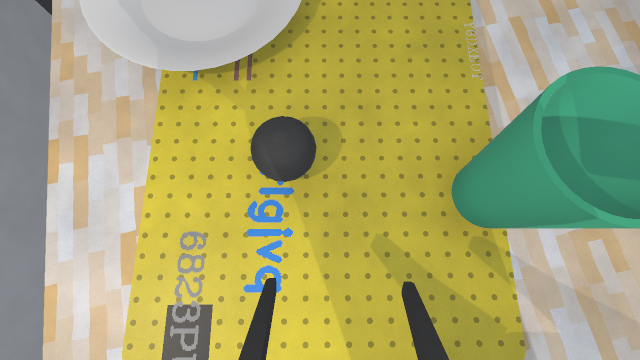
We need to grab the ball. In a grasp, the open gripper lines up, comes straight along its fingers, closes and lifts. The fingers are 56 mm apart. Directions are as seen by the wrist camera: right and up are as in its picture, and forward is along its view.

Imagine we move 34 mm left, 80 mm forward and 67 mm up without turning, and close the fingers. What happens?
It's held firmly, and lifts cleanly.

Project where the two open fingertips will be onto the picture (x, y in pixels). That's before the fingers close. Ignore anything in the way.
(244, 149) and (323, 151)

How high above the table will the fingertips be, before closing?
24 mm

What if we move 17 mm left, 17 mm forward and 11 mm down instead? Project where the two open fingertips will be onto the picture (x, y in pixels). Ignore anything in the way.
(246, 293) and (358, 296)

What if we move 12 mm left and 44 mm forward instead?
(265, 258) and (361, 260)

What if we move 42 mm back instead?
(256, 329) and (439, 334)
